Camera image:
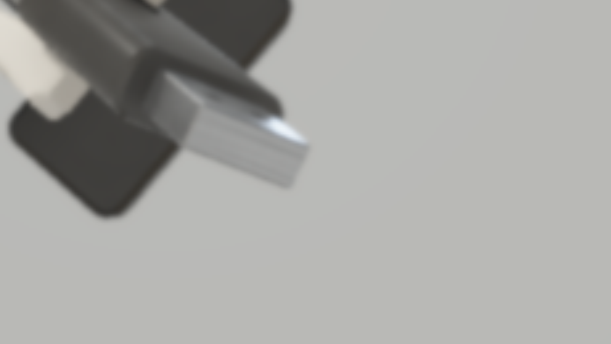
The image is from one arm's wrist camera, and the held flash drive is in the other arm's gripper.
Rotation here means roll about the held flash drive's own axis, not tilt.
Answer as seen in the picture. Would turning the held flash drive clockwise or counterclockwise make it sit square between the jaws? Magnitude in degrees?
clockwise, 16.8°

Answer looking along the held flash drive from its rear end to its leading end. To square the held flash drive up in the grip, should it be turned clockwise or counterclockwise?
counterclockwise
